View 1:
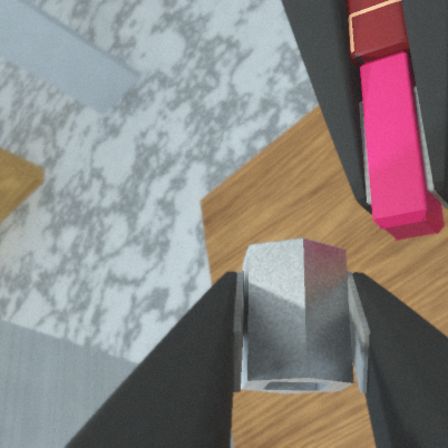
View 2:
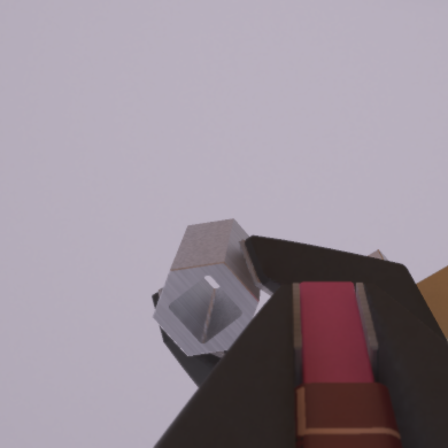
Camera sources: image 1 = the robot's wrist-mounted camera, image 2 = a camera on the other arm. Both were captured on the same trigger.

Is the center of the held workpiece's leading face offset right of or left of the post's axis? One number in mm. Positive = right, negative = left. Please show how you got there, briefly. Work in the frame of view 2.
Leading end at (205, 309), post at (325, 303)
Gap along the axis ≈ 1.5 mm
Pushed straight on, it lands at (204, 313)
Its miss has a component of 120.2 px left
Scale that way ≈ 4.23 px/mm
Offset = 120.2 / 4.23 = 28.4 mm
Answer: -28.4
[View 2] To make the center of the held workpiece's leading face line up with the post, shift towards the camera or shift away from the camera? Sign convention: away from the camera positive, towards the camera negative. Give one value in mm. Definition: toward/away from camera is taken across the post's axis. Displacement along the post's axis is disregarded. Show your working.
View 2: leading end at (205, 309), post at (325, 303)
View 1: leading end at (293, 255), post at (410, 230)
Let g be the gap along the axis, d the offset away from view 2's camera, and s the offset to the right in view 2
s ≈ -28.4 mm
In view 2 it looks 1.6 mm out along the axis: 0.46 g - 0.87 d - 0.17 s = 1.6
In view 1 it looks 3.6 mm out along the axis: 0.94 g - 0.3 d - 0.13 s = 3.6
Solving: g = 1.3 mm, d = 4.4 mm
Answer: -4.4
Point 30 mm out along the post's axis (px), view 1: (426, 374)
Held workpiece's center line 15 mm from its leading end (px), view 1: (294, 319)
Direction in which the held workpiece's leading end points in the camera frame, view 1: [0.00, -0.87, 0.50]
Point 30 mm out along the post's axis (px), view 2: (319, 252)
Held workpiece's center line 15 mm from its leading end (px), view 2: (212, 282)
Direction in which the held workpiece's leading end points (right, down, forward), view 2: [0.00, 0.18, -0.98]
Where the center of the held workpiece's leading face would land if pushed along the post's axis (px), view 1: (292, 249)
